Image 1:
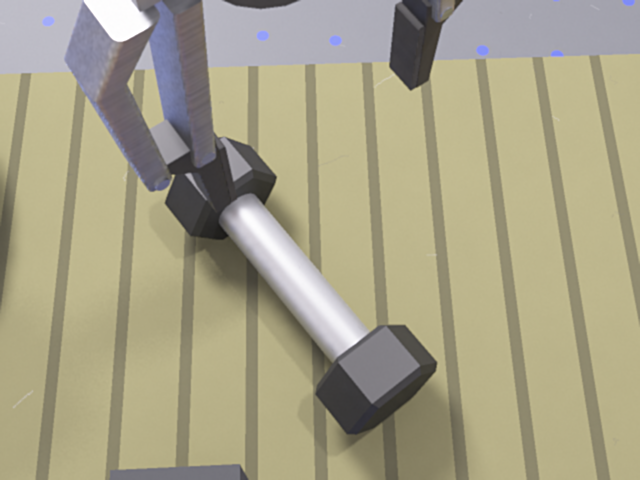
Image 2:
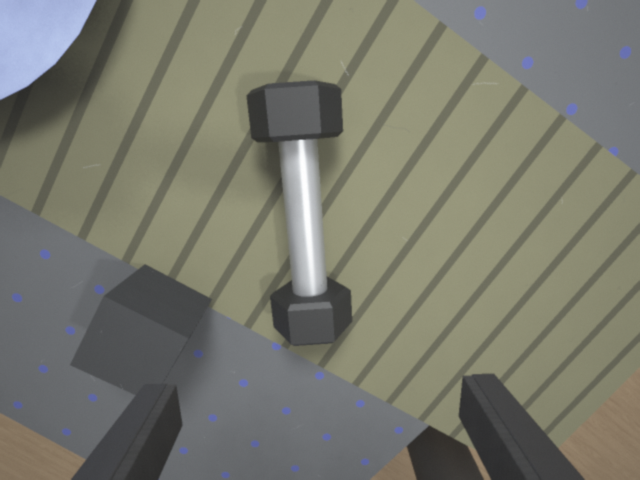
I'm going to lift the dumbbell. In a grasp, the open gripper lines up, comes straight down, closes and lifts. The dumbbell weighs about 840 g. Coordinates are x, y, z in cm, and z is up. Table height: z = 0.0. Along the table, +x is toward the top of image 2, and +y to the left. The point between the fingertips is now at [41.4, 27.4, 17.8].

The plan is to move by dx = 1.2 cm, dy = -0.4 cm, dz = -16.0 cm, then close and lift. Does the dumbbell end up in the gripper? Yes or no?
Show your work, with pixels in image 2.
Open fingertips: [267, 218] and [375, 215]
Their height above the table: 1.9 cm
Way in: clear.
The fingers overlap it by 1.8 cm from their tips.
Width at the pads: 2.4 cm
Once gripped, the pads press on it head-on.
Weight: about 840 g
Center of mass: [304, 218], 0.1 cm horizontally from the middle of where it's gripped
The pads can hold that.
Answer: Yes

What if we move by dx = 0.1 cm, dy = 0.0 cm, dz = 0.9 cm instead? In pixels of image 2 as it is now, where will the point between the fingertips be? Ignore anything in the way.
[321, 423]

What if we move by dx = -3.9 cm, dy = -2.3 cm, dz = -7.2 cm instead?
[365, 361]

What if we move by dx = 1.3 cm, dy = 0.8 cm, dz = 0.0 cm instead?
[288, 355]

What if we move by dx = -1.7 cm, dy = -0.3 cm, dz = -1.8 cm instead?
[329, 406]

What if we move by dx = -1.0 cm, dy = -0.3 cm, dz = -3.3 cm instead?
[326, 357]
